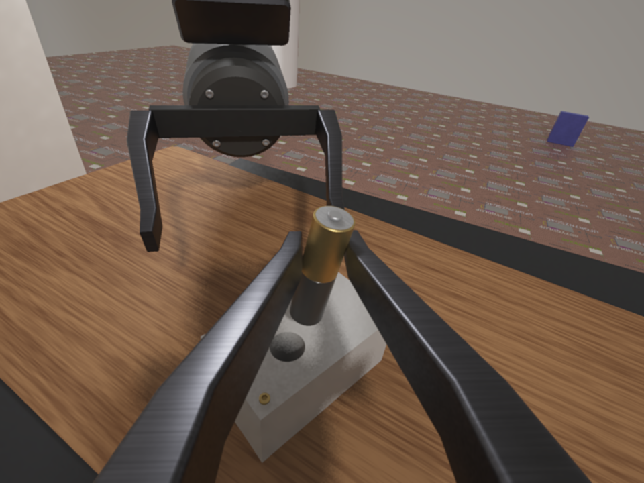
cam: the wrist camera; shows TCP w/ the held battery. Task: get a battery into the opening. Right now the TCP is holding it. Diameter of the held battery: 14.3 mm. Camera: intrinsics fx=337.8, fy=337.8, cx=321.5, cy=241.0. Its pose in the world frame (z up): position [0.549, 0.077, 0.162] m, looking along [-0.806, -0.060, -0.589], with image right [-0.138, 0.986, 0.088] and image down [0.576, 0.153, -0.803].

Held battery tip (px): (306, 312)
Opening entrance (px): (287, 346)
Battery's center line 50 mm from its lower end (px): (334, 217)
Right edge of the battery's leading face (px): (322, 314)
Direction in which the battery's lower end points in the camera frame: [-0.22, 0.76, 0.62]
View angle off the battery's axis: 40 deg
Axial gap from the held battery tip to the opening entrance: 16.8 mm
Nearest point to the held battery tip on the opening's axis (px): (288, 320)
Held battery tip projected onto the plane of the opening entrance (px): (303, 337)

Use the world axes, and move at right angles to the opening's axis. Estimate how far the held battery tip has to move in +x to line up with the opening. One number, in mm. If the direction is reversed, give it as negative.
5.9

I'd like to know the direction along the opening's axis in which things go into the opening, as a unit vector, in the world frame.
[0.00, 0.00, -1.00]

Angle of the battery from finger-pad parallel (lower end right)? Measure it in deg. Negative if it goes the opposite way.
-13

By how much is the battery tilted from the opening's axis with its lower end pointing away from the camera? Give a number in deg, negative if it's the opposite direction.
3

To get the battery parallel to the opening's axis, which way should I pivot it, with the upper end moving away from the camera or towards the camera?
Away

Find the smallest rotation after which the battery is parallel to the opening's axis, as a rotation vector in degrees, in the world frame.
[8, -2, 0]

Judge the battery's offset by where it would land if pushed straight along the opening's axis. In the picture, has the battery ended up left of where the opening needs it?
No

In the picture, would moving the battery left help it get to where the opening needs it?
Yes

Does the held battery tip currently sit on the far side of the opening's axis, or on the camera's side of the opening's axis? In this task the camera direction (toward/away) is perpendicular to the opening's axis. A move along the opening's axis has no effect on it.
Far side

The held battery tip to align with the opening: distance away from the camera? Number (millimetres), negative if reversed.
-5.0
